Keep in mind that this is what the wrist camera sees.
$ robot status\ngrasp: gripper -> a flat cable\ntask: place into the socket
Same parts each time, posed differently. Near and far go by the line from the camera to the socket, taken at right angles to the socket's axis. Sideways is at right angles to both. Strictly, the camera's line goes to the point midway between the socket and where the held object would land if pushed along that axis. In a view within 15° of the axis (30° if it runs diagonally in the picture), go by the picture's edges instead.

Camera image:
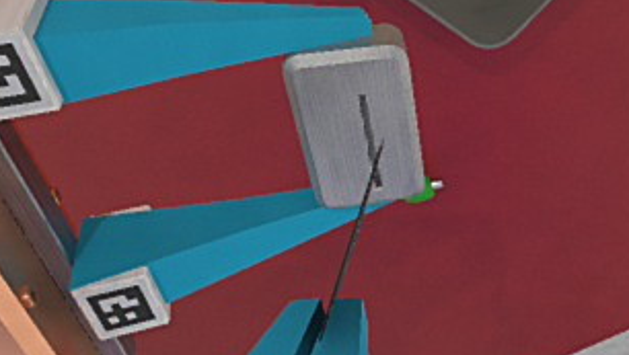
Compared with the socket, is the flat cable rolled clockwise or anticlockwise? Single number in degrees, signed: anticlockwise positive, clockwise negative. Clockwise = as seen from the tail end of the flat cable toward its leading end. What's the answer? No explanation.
-22
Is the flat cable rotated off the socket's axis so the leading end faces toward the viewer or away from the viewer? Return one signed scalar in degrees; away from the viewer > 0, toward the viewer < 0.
+3
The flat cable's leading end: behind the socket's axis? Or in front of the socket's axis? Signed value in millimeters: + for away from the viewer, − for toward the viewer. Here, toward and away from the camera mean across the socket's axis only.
-2
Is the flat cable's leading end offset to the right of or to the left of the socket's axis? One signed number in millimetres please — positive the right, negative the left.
-1
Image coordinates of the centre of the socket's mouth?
(370, 144)

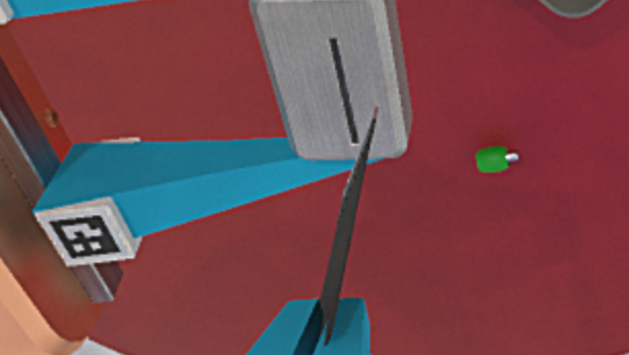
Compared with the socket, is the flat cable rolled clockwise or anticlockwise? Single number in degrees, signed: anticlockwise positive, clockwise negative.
-26
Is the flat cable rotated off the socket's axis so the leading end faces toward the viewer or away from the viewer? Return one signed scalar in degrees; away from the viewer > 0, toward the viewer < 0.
-6
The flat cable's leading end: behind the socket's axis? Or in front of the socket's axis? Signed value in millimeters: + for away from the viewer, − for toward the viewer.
+1
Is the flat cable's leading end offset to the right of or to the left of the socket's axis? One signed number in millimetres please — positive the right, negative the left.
+7
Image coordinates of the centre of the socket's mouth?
(344, 94)

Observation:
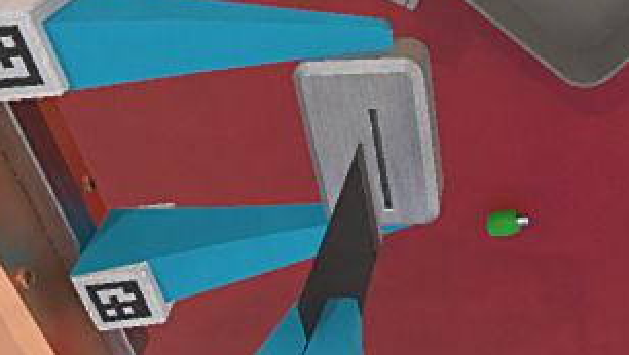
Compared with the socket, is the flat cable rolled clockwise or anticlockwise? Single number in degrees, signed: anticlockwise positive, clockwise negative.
0
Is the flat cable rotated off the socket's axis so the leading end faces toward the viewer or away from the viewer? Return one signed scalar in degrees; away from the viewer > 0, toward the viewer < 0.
0
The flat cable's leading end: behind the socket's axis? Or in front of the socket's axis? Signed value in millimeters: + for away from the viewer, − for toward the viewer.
0
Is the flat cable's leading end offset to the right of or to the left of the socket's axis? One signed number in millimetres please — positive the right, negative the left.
0
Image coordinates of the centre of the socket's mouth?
(380, 162)

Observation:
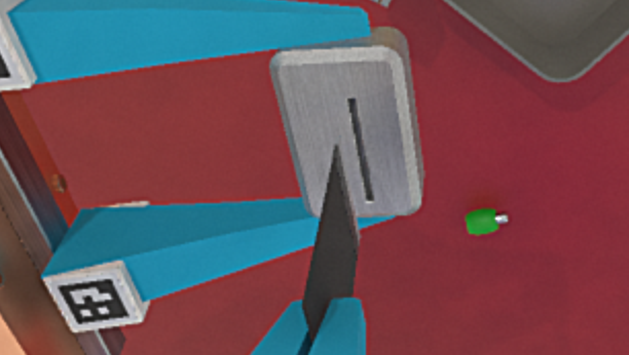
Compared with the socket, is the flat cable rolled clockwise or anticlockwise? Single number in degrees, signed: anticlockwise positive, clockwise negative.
0
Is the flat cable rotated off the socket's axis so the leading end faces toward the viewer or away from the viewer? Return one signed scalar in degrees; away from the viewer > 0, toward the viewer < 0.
+2
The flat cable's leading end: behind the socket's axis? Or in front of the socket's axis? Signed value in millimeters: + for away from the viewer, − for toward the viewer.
+3
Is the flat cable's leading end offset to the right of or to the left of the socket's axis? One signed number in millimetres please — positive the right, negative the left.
0
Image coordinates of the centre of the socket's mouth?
(361, 153)

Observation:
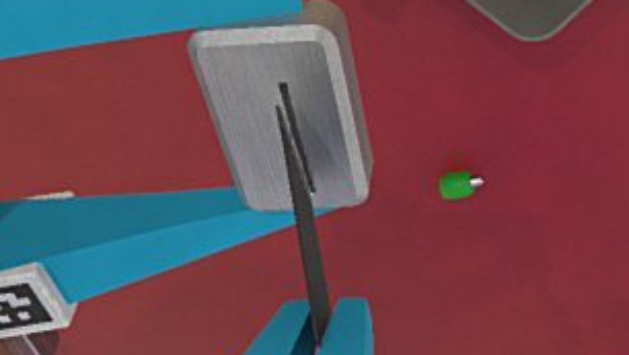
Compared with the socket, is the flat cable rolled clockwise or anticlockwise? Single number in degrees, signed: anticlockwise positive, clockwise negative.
0
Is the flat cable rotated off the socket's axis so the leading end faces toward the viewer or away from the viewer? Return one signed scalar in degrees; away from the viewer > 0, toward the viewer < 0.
-7
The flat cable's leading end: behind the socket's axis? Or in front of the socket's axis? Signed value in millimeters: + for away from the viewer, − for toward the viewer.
-2
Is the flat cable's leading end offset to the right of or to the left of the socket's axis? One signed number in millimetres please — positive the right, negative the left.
-1
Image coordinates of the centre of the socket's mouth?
(297, 141)

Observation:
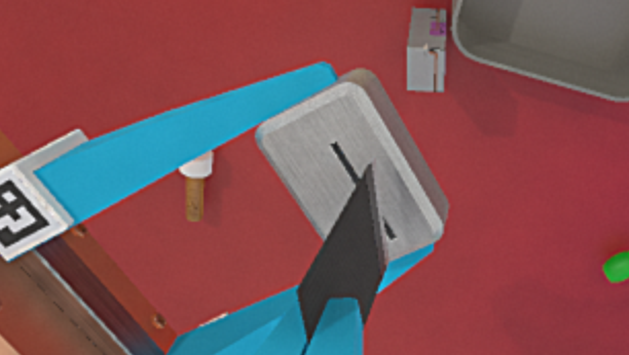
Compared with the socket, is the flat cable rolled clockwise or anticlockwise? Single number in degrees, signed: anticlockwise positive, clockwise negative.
-24
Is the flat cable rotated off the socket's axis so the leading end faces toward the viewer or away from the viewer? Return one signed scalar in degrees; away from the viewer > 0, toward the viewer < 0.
0
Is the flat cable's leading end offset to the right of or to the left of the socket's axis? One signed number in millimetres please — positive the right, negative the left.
+5
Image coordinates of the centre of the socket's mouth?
(364, 193)

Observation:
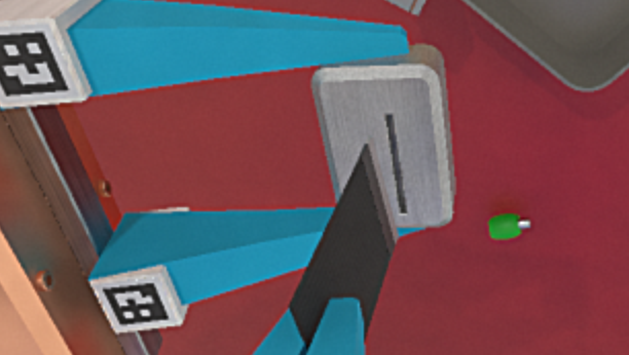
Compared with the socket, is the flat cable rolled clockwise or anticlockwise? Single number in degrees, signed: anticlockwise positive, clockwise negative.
+5
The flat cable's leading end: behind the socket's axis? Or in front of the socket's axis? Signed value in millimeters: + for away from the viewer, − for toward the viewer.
-1
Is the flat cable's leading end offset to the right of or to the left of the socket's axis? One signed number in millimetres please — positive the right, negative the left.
-1
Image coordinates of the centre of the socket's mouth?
(396, 166)

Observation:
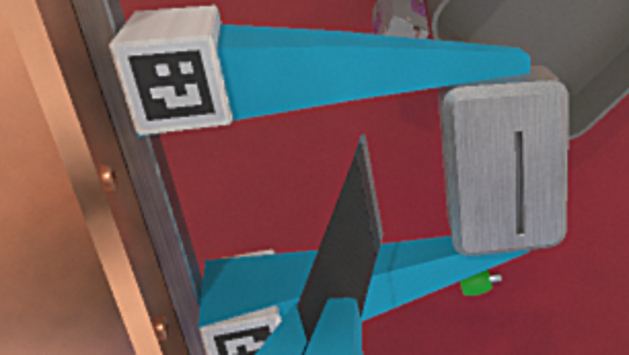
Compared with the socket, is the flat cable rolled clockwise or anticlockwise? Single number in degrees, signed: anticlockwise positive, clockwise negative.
+1
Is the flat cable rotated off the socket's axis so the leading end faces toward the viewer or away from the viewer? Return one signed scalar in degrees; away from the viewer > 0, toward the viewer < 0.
-5
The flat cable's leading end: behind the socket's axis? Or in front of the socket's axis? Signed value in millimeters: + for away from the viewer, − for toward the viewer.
-10
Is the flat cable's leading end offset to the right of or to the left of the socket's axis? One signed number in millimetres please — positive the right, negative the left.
-34
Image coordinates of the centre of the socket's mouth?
(519, 185)
